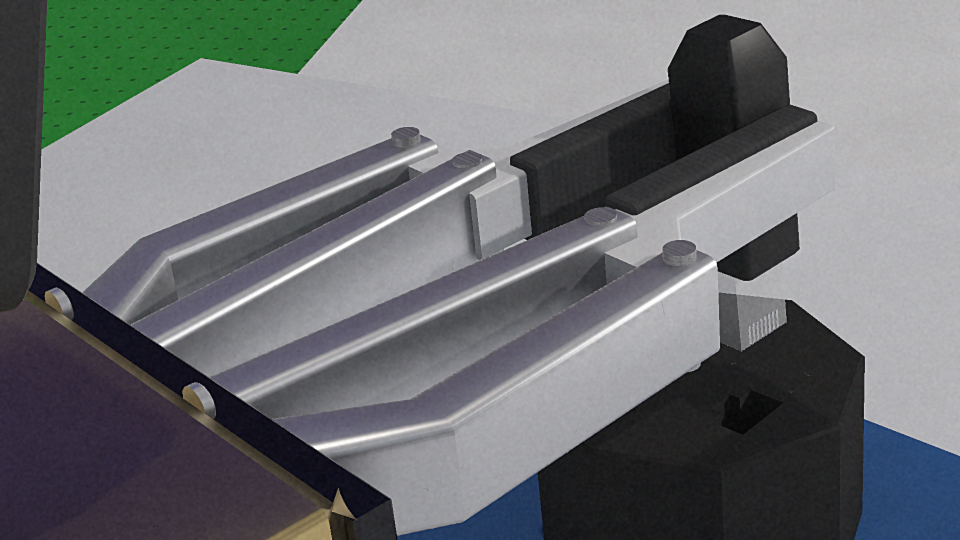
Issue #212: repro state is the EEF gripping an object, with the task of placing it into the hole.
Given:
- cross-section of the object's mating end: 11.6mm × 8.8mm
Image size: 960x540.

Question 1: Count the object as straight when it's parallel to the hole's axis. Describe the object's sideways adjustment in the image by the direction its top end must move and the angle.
Right, 3.0°
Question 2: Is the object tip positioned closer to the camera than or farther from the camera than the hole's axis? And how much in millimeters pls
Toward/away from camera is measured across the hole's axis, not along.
0.0 mm
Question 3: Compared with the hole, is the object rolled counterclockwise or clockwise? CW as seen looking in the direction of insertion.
clockwise
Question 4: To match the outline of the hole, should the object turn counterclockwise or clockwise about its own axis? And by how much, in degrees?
counterclockwise, 5.6°
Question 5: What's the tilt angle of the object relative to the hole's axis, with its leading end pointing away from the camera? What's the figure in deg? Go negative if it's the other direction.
-0.3
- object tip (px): (749, 331)
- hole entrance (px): (746, 411)
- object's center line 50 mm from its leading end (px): (726, 62)
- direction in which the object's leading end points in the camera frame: [0.15, 0.87, 0.47]
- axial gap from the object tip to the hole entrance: 16.6 mm
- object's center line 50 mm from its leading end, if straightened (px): (743, 61)
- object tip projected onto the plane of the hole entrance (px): (751, 411)
